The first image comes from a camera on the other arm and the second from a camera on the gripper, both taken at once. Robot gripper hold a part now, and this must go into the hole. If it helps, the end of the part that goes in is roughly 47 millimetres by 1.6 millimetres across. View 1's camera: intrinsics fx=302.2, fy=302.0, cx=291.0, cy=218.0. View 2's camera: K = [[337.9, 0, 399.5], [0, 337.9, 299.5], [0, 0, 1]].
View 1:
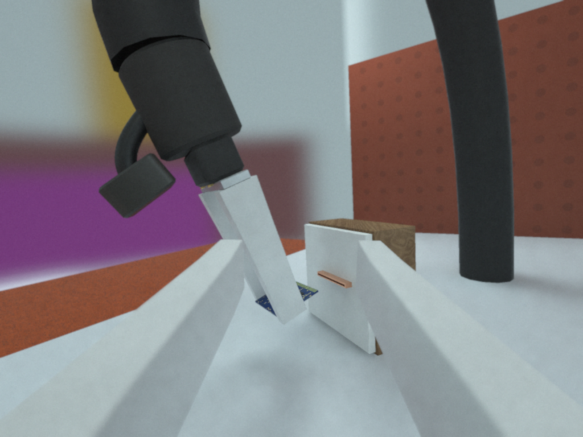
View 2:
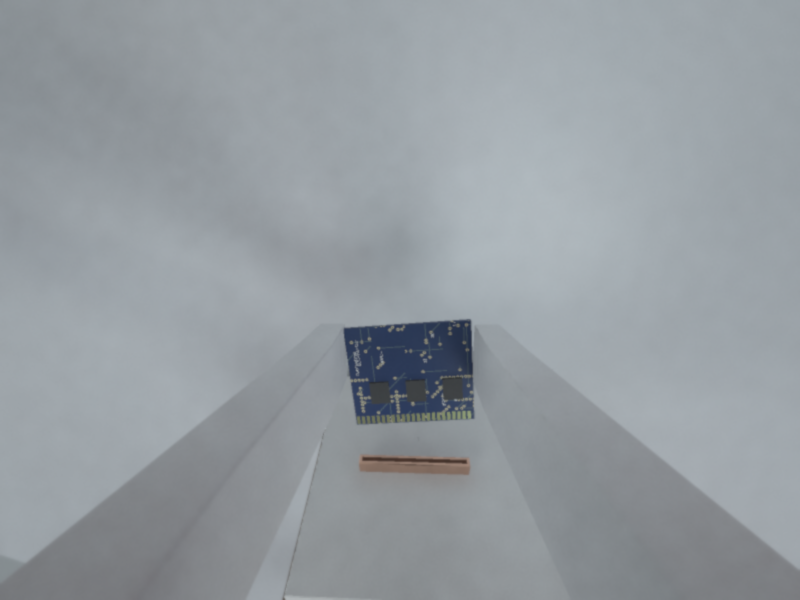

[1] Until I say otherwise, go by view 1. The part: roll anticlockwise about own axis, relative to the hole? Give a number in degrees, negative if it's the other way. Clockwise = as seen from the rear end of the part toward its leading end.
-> 1
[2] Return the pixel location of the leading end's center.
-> (303, 284)
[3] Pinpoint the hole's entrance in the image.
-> (330, 279)
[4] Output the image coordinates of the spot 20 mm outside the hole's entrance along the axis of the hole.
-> (312, 283)
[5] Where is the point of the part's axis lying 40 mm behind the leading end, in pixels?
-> (267, 308)
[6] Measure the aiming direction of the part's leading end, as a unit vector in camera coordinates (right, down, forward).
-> [0.80, -0.40, 0.45]
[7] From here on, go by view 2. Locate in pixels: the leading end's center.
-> (415, 421)
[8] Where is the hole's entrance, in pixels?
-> (414, 460)
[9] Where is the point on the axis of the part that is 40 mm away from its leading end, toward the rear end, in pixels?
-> (406, 328)
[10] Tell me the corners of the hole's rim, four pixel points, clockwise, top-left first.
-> (362, 456), (466, 459), (467, 463), (362, 460)
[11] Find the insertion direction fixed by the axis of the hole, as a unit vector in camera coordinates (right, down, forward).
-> [0.01, 0.82, 0.58]
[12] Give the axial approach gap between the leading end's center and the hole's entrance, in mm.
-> 29.0 mm
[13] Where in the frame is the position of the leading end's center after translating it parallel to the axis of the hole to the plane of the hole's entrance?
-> (414, 460)
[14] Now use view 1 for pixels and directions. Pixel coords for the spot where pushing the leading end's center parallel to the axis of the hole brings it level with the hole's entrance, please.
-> (330, 279)
